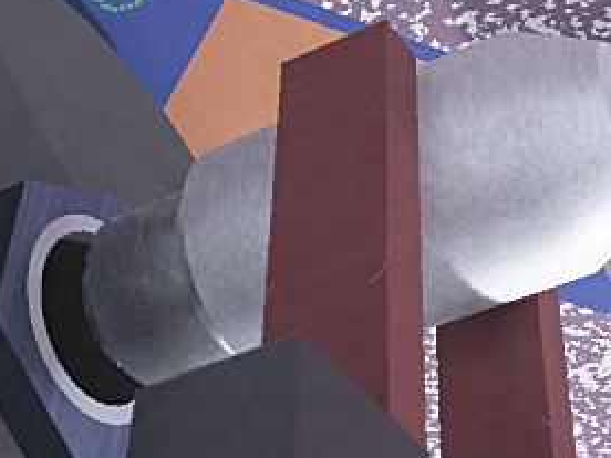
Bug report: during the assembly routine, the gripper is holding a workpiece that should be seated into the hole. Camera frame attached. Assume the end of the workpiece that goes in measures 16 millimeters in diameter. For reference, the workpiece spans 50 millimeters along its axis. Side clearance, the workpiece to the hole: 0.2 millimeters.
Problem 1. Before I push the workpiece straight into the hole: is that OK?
Yes. It's lined up and straight, so guide it straight in.

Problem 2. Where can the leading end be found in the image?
(122, 308)

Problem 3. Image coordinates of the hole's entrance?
(100, 316)

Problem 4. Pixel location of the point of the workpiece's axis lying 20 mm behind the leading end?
(310, 238)

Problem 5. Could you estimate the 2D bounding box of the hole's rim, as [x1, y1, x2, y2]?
[40, 230, 154, 406]

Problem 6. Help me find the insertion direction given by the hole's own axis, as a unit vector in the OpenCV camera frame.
[-0.88, 0.37, 0.31]

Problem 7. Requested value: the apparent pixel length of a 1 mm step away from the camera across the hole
6.5

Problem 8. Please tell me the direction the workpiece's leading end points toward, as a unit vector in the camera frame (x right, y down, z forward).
[-0.88, 0.36, 0.30]

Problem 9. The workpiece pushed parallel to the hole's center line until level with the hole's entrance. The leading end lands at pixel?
(100, 316)

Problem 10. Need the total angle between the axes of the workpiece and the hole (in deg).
0
